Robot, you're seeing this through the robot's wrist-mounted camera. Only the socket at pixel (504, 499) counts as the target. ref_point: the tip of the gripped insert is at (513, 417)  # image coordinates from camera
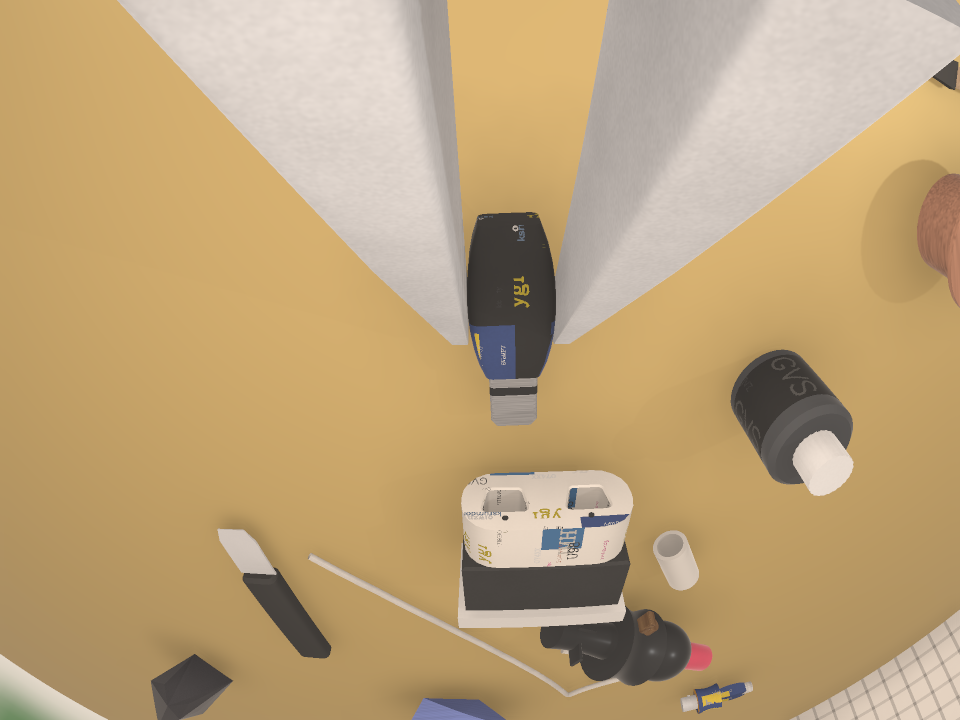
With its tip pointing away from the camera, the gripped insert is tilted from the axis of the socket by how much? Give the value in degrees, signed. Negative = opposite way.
1
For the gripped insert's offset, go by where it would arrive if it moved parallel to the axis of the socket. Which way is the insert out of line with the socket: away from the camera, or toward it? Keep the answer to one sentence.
It is out of line away from the camera.
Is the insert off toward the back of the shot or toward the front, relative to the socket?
Toward the back
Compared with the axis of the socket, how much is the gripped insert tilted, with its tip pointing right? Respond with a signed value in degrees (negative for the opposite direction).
1
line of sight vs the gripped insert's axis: 51 deg
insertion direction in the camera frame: [0.03, 0.86, 0.51]
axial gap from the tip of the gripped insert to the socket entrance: 26.4 mm
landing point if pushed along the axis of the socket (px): (512, 477)
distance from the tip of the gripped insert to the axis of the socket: 10.8 mm
